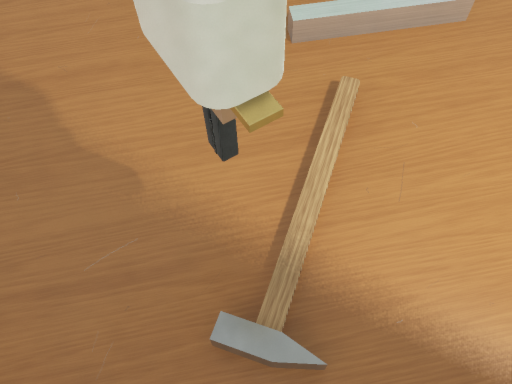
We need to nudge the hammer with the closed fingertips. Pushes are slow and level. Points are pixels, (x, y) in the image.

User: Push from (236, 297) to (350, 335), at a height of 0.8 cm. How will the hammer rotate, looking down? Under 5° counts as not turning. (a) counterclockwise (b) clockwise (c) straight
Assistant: b
